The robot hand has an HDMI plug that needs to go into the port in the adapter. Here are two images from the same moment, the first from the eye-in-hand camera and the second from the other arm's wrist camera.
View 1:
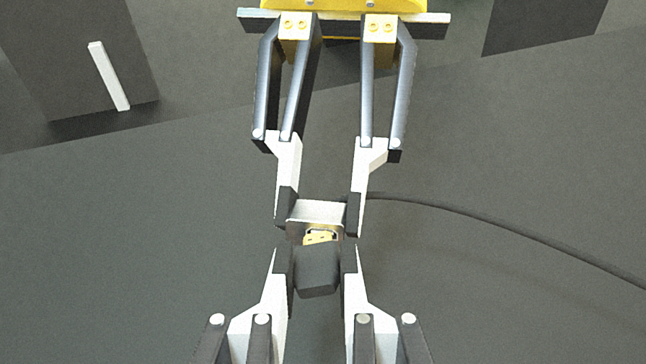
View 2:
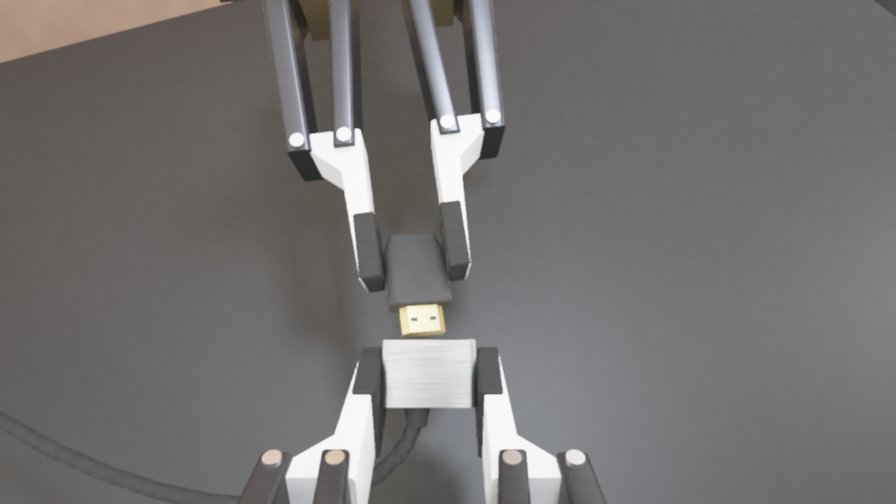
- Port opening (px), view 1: [321, 233]
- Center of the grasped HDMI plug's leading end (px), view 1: [317, 235]
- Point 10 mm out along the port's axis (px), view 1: [318, 245]
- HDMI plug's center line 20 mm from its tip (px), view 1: [316, 267]
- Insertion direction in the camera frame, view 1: [0.15, -0.45, 0.88]
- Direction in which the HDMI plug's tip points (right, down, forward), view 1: [0.00, -0.60, 0.80]
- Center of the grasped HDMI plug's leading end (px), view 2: [423, 333]
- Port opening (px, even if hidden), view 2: [417, 340]
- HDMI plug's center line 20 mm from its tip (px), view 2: [416, 275]
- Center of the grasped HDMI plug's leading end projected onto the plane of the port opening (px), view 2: [423, 340]
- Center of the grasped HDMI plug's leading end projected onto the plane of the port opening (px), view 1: [318, 233]
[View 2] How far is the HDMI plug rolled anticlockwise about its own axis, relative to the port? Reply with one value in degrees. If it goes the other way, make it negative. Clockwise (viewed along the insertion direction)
15
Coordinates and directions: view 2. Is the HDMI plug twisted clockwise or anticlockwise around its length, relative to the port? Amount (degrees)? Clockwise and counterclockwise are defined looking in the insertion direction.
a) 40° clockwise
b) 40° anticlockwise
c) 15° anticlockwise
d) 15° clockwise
c
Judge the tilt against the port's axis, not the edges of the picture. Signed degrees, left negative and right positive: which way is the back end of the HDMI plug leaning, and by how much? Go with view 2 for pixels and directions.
-8°
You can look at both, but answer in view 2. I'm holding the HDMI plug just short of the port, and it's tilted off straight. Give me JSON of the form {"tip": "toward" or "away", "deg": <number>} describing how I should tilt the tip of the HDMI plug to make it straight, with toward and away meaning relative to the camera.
{"tip": "away", "deg": 11}
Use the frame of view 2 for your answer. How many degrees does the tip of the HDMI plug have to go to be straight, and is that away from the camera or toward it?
11°, away from the camera
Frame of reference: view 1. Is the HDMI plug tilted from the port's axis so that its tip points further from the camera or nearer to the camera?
Nearer
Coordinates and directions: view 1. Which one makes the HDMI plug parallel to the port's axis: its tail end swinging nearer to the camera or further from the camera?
Nearer
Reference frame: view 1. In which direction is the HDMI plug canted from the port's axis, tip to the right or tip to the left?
Left
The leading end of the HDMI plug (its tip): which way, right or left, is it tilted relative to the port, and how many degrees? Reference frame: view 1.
Left, 10°
